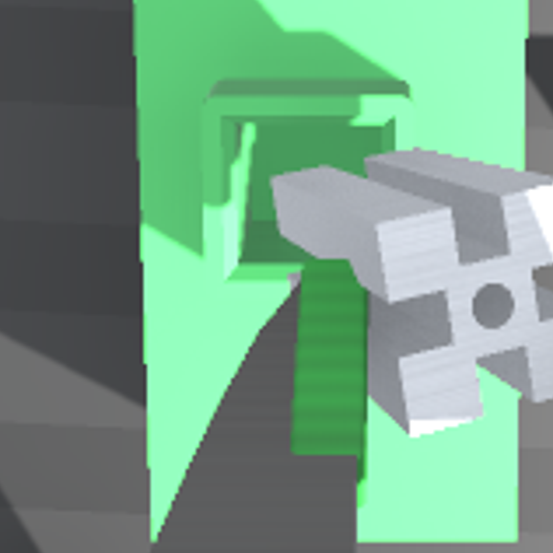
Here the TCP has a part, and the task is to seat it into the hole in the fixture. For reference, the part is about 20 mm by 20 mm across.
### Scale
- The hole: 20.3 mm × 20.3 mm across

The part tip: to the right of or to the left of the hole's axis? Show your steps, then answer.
Tip at (357, 237), hole at (308, 199)
Gap along the axis ≈ 11.5 mm
Pushed straight in, it lands at (359, 208)
Its miss has a component of 51.1 px right
Scale that way ≈ 7.22 px/mm
Offset = 51.1 / 7.22 = 7.1 mm
So: Right

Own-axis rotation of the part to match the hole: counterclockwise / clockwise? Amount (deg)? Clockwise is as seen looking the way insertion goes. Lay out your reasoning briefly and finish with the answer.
Across its tip, its midline runs from (344, 161) to (370, 313)
Matched to the hole, that would run from (355, 160) to (359, 315)
So it's rolled about 8° counterclockwise
So: Clockwise, 8 degrees

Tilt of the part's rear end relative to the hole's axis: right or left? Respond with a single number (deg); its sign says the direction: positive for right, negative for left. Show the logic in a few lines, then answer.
Tip at (357, 237)
30 mm back along its center line: (433, 275)
If it were straight, that would be at (351, 336)
The difference has a component of 74.1 px right
At about 9.33 px/mm, that's 74.1 / 9.33 = 7.9 mm
Its rear end leans asin(7.9 / 30) = 15° that way, so its tip points left
So: 15

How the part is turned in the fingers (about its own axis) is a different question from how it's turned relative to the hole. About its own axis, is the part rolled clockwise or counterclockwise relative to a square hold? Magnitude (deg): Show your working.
Across its tip, its midline runs from (344, 161) to (370, 313)
Square in the fingers, that would run from (357, 160) to (357, 315)
So it's rolled about 10° counterclockwise
So: Counterclockwise, 10 degrees

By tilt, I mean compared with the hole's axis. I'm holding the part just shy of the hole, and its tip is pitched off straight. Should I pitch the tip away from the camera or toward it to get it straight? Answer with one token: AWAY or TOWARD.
TOWARD

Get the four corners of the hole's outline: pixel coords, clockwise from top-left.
(233, 128), (382, 128), (382, 269), (236, 269)

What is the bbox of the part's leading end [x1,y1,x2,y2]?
[270, 146, 441, 331]

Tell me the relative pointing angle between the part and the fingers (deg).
39 degrees

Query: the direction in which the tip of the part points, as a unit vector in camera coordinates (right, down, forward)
[-0.29, 0.04, 0.96]

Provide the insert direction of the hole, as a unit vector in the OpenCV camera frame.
[0.00, -0.17, 0.99]

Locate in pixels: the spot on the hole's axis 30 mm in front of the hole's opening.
(293, 282)
